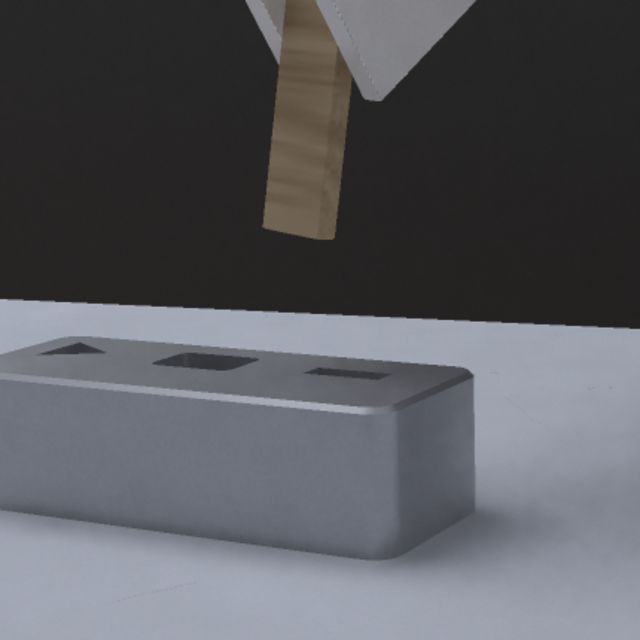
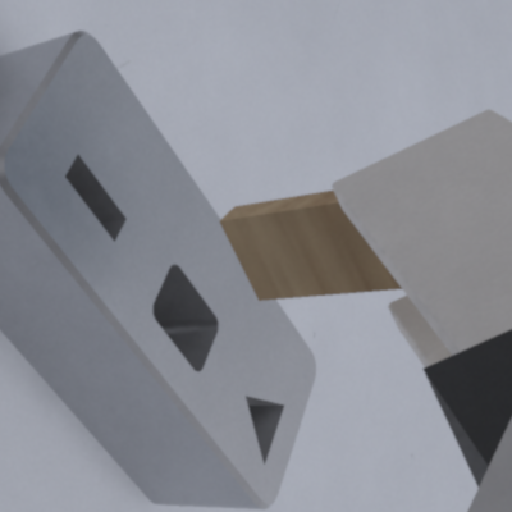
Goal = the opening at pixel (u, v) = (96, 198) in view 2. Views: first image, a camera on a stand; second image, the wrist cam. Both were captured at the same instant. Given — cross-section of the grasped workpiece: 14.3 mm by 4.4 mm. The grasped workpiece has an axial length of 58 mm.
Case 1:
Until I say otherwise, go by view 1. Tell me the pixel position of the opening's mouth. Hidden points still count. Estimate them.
(347, 373)
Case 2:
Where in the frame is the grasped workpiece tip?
(298, 234)
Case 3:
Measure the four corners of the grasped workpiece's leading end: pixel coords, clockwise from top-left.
(262, 228), (280, 229), (334, 240), (316, 239)
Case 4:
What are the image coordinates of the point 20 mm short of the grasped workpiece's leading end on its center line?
(309, 122)
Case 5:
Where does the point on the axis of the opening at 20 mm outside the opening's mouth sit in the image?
(344, 261)
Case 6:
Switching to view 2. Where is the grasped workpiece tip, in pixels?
(244, 253)
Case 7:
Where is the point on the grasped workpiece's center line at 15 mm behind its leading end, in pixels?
(324, 244)
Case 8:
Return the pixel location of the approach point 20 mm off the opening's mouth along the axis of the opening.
(196, 180)
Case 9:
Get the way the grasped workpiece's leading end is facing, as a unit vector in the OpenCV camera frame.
[-0.65, 0.14, 0.75]
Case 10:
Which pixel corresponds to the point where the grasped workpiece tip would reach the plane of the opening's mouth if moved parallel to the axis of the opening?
(124, 269)
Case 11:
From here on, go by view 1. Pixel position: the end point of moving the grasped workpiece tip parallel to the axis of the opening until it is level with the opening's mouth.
(302, 363)
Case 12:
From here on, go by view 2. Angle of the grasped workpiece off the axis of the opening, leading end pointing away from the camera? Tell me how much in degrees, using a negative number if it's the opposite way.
8
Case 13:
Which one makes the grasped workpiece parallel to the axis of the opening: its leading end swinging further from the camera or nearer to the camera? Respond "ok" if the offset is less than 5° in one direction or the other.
nearer
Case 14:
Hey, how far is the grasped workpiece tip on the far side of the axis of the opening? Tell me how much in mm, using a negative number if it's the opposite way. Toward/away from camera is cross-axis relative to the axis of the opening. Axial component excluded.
4.3
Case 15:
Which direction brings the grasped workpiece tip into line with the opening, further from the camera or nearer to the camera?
nearer
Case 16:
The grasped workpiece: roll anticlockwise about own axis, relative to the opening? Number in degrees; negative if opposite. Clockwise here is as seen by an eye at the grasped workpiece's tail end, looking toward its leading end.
-16
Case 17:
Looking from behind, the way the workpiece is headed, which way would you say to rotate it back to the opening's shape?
Counterclockwise.
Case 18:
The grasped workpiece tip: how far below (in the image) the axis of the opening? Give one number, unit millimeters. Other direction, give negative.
12.3
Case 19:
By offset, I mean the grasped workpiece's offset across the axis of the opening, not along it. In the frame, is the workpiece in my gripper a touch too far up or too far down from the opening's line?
down
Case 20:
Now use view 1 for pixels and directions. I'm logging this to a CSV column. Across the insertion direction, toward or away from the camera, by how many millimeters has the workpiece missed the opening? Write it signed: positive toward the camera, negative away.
-10.3
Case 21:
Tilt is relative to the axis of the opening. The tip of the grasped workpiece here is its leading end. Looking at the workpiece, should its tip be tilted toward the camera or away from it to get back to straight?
away
